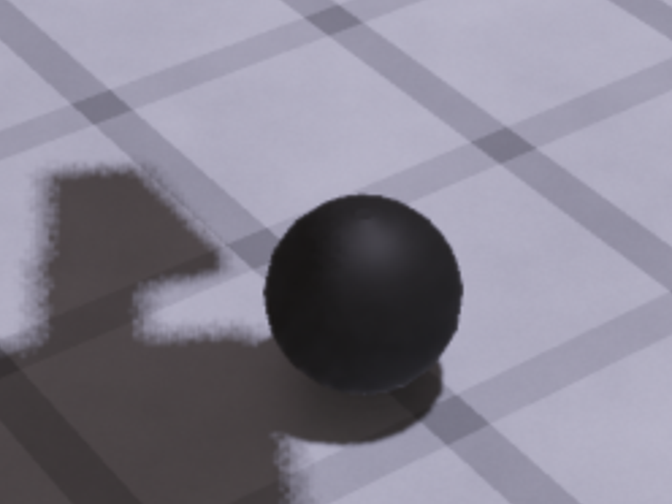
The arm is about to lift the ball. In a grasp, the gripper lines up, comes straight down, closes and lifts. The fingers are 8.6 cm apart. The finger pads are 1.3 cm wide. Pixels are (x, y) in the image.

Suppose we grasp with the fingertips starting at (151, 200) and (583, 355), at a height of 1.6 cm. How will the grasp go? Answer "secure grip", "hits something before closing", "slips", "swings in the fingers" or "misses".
secure grip
